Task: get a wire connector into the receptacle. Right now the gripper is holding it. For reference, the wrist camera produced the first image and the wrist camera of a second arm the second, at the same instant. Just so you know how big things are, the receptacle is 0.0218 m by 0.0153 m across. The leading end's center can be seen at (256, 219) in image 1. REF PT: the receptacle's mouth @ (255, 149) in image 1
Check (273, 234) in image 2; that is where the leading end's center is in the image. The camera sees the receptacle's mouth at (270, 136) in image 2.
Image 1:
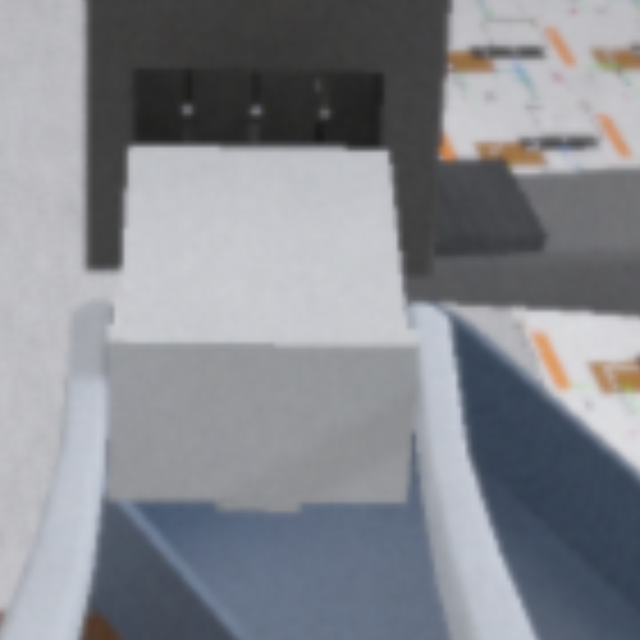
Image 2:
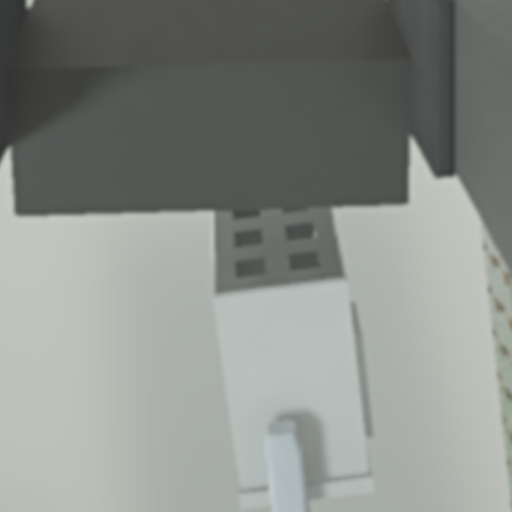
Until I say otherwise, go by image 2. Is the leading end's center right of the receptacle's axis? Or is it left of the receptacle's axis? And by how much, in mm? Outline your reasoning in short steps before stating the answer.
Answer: Leading end at (273, 234), receptacle at (270, 136)
Gap along the axis ≈ 12.4 mm
Pushed straight in, it lands at (273, 136)
Its miss has a component of 2.7 px right
Scale that way ≈ 8.87 px/mm
Offset = 2.7 / 8.87 = 0.3 mm
So: 0.3 mm right
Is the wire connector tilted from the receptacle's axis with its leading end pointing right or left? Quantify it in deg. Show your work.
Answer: Leading end at (273, 234)
20 mm back along its center line: (292, 383)
If it were straight, that would be at (274, 384)
The difference has a component of 18.3 px right
At about 8.37 px/mm, that's 18.3 / 8.37 = 2.2 mm
Its rear end leans asin(2.2 / 20) = 6° that way, so its leading end points left
So: 6° left
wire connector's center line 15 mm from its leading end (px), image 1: (258, 329)
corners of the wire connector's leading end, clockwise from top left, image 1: (129, 143), (388, 148), (377, 292), (129, 288)
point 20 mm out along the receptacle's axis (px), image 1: (259, 261)
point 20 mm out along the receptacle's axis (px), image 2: (271, 293)
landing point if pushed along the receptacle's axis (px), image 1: (254, 152)
